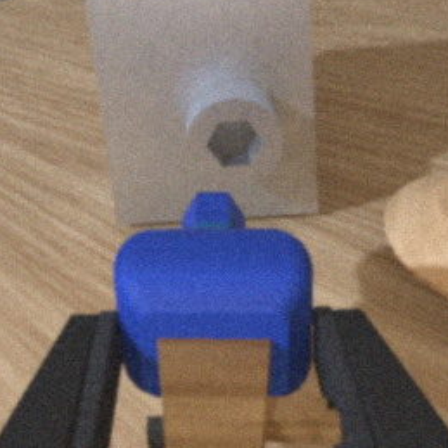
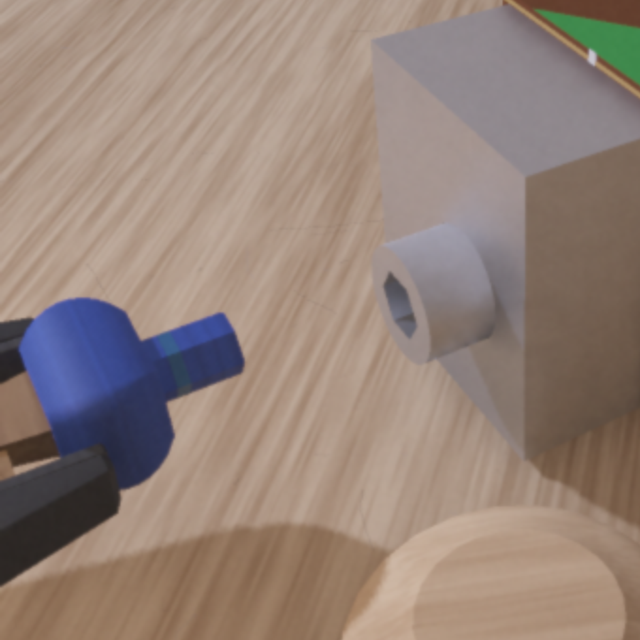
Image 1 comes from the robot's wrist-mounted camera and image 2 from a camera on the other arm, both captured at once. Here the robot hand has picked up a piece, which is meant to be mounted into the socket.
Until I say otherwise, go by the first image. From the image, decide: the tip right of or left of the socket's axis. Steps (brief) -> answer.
Tip at (213, 213), socket at (234, 143)
Gap along the axis ≈ 27.0 mm
Pushed straight in, it lands at (210, 143)
Its miss has a component of 24.0 px left
Scale that way ≈ 4.54 px/mm
Offset = 24.0 / 4.54 = 5.3 mm
Answer: left
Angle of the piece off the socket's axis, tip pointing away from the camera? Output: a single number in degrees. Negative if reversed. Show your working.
Tip at (213, 213)
30 mm back along its center line: (213, 360)
If it were straight, that would be at (219, 353)
The difference has a component of 6.6 px away from the camera
At about 6.55 px/mm, that's 6.6 / 6.55 = 1.0 mm
Its tail end leans asin(1.0 / 30) = 2° that way, so its tip points towards the camera
Answer: -2
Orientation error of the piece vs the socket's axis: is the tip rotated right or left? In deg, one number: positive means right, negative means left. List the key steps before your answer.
Tip at (213, 213)
30 mm back along its center line: (213, 360)
If it were straight, that would be at (219, 353)
The difference has a component of 6.3 px left
At about 8.03 px/mm, that's 6.3 / 8.03 = 0.8 mm
Its tail end leans asin(0.8 / 30) = 2° that way, so its tip points right
Answer: 2
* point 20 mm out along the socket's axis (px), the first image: (241, 192)
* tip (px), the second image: (233, 342)
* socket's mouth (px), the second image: (399, 305)
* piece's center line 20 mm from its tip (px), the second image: (107, 389)
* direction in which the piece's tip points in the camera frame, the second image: [0.84, -0.31, 0.45]
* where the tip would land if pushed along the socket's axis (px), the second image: (385, 286)
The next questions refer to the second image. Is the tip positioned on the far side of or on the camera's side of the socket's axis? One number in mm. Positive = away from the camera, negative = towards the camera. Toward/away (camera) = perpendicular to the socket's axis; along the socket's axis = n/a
3.7
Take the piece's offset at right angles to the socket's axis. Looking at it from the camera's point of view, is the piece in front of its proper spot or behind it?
behind
